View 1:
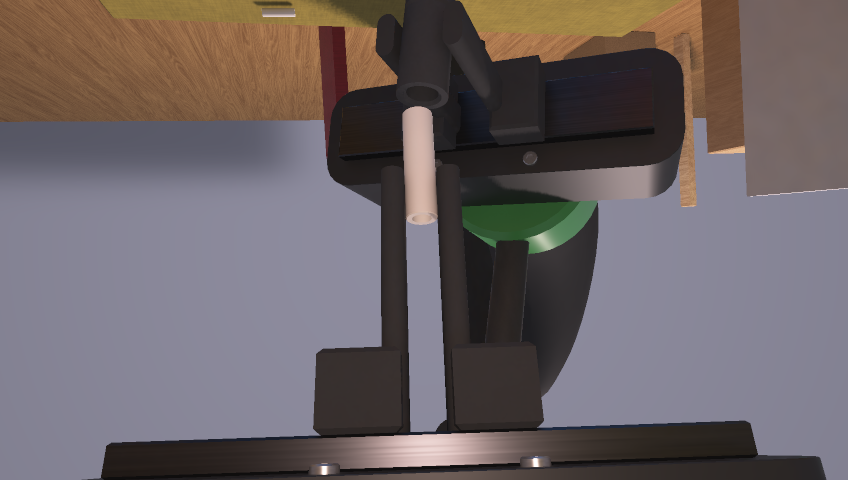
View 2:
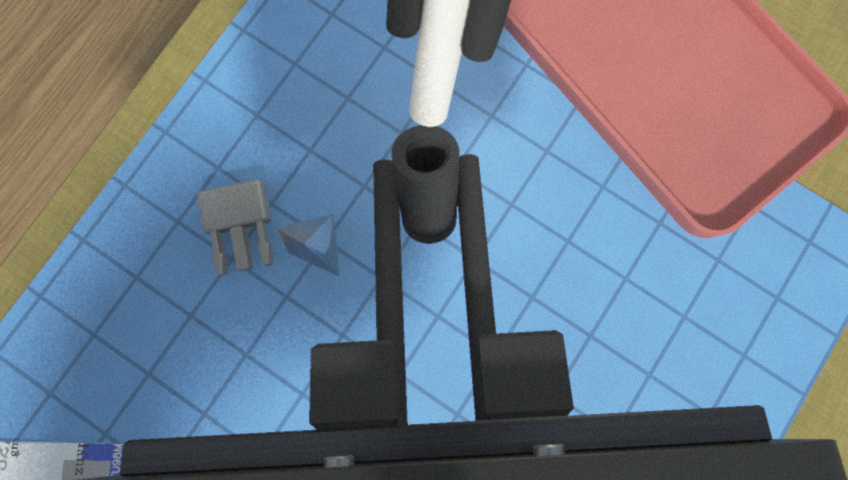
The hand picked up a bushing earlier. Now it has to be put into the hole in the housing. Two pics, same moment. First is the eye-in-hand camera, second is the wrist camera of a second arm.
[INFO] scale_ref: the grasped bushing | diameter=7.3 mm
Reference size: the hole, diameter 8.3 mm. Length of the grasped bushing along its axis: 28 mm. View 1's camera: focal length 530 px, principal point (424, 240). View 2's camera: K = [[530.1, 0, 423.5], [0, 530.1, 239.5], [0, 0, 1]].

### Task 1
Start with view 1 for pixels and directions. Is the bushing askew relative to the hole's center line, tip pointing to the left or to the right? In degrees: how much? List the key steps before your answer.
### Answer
Tip at (417, 115)
20 mm back along its center line: (420, 188)
If it were straight, that would be at (410, 192)
The difference has a component of 10.0 px to the right
At about 4.3 px/mm, that's 10.0 / 4.3 = 2.3 mm
Its rear end leans asin(2.3 / 20) = 7° that way, so its tip points to the left
=> left, 7 deg

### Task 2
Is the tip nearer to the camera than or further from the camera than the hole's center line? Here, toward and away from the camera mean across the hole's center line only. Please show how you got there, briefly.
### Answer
View 1: tip at (417, 115), hole at (422, 96)
View 2: tip at (428, 111), hole at (425, 152)
Let g be the gap along the axis, d the offset away from view 1's camera, and s the offset to the right in view 1
s ≈ -0.8 mm
In view 1 it looks 4.6 mm out along the axis: 0.87 g + 0.49 d = 4.6
In view 2 it looks 7.5 mm out along the axis: 0.57 g - 0.75 d - 0.34 s = 7.5
Solving: g = 7.5 mm, d = -3.9 mm
=> nearer

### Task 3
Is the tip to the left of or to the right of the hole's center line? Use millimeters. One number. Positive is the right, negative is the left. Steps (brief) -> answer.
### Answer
Tip at (417, 115), hole at (422, 96)
Gap along the axis ≈ 7.5 mm
Pushed straight in, it lands at (419, 88)
Its miss has a component of 3.0 px to the left
Scale that way ≈ 3.97 px/mm
Offset = 3.0 / 3.97 = 0.8 mm
=> -0.8

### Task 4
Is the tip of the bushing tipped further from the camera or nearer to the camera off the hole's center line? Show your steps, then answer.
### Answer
If it were straight, the bushing would be seen about 62° from end-on
It's seen about 55° from end-on
Its rear end leans 62 - 55 = 7° nearer to the camera, so its tip points further from the camera
=> further

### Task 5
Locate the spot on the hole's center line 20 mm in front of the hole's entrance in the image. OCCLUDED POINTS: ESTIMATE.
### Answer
(415, 169)

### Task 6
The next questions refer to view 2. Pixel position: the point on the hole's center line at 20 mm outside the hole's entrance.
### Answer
(421, 81)

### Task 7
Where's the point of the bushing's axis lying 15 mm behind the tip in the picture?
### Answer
(439, 47)

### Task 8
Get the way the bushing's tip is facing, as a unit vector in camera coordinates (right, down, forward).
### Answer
[-0.12, 0.49, 0.86]

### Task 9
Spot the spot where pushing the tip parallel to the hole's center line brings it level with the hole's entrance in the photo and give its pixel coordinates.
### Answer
(429, 135)

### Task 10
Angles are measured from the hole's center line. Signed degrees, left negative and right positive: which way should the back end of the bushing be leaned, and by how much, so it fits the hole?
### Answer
-9°

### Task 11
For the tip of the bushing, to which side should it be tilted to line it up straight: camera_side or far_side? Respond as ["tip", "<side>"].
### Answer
["tip", "far_side"]
